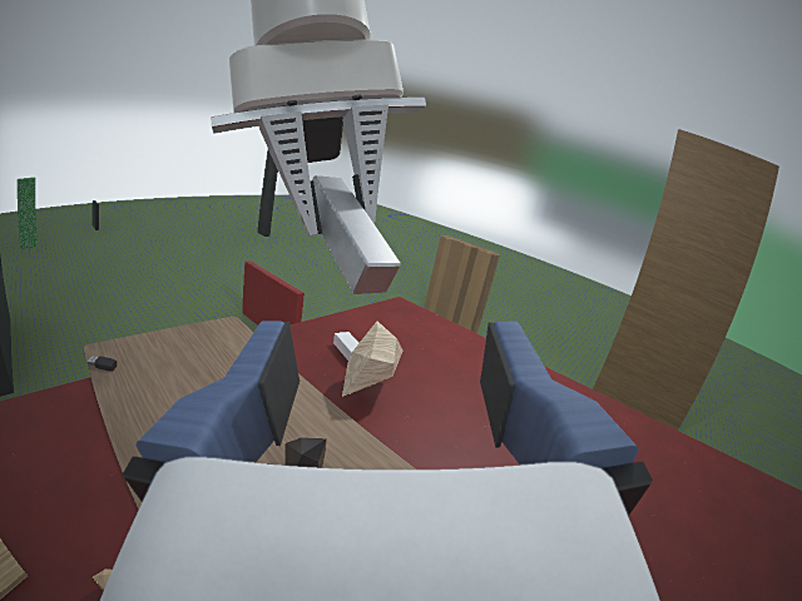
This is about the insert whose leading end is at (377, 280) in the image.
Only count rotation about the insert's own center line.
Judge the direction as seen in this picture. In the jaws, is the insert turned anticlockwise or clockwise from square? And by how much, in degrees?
18° clockwise
